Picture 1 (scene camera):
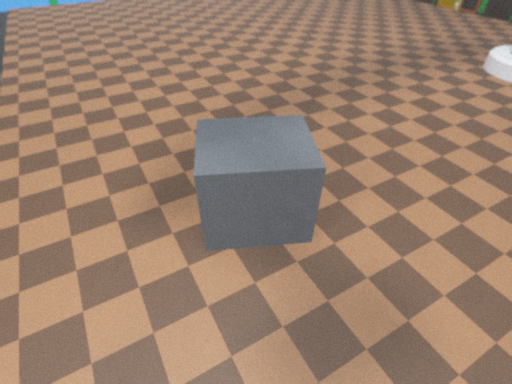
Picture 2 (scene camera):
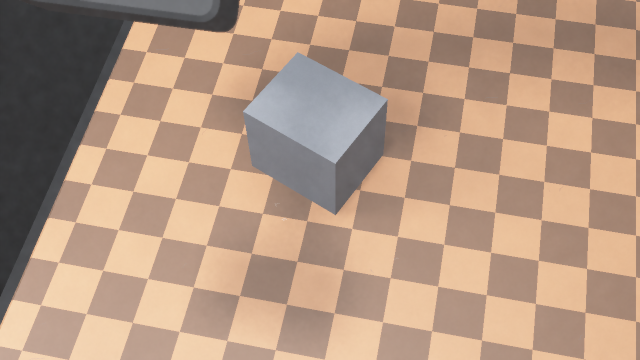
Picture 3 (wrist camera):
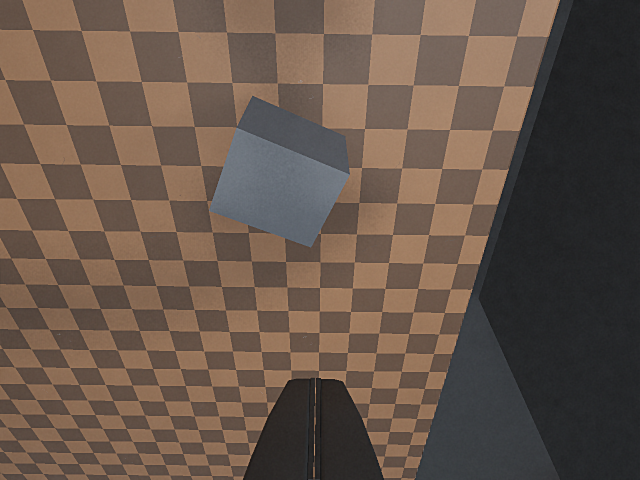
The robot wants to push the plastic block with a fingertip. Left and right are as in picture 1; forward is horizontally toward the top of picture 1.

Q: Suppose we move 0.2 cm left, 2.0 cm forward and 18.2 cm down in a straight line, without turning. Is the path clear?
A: No.
